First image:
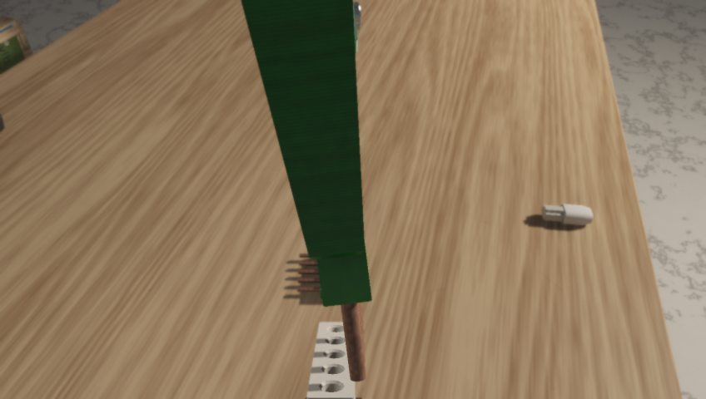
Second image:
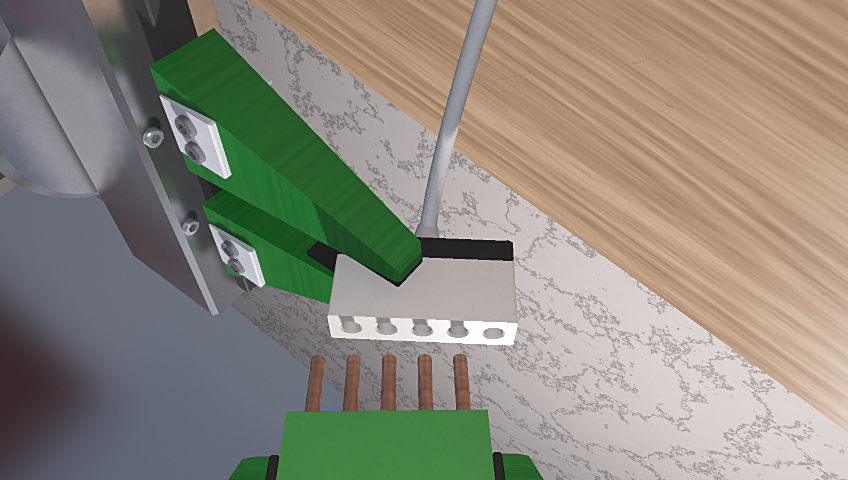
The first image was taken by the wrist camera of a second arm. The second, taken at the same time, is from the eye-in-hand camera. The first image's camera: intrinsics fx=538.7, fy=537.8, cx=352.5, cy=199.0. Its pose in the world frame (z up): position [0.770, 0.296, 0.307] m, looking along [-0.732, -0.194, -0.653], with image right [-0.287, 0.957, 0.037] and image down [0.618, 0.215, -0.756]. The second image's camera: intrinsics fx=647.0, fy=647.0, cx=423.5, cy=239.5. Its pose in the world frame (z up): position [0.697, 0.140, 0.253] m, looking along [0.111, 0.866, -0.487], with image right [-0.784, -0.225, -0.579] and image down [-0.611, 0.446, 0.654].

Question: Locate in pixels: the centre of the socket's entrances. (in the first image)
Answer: (334, 353)

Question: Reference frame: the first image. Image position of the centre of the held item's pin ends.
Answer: (357, 348)

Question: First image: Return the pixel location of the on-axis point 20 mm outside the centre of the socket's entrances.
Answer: (333, 271)

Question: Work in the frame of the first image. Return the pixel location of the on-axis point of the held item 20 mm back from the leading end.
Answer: (346, 260)

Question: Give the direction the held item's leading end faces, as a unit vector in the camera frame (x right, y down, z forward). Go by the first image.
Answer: [0.12, 0.99, 0.08]

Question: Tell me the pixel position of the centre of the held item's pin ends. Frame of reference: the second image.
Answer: (389, 358)

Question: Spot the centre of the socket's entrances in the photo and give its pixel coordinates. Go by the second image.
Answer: (422, 330)

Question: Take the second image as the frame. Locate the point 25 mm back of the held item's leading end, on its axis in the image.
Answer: (387, 462)

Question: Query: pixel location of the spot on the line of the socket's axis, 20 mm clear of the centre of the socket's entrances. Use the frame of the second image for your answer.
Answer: (417, 415)

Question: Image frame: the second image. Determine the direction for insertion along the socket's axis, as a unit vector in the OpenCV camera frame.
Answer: [0.04, -0.78, 0.63]

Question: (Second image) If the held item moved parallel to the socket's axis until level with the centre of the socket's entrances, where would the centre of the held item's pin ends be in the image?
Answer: (390, 341)

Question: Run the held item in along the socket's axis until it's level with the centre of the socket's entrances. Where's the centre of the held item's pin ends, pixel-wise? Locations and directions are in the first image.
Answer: (357, 367)

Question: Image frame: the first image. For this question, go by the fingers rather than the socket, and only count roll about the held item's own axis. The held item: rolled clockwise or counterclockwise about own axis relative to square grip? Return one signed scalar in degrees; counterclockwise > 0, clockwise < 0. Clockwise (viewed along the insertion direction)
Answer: 0

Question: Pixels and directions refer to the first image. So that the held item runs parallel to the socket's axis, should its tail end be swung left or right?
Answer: Right

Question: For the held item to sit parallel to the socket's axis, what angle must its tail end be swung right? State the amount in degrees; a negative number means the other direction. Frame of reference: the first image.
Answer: 7

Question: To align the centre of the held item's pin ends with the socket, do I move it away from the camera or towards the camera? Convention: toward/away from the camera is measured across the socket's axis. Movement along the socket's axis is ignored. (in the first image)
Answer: Away

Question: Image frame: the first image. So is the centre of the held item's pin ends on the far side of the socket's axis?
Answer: No

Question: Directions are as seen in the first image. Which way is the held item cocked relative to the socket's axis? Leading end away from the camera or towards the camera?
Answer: Towards

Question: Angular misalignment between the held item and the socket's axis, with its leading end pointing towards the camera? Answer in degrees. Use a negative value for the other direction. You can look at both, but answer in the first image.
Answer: 4

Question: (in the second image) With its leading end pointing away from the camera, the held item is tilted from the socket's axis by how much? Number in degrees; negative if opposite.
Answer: 7

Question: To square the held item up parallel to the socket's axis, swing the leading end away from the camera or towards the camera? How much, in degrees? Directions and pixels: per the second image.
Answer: Towards, 7°
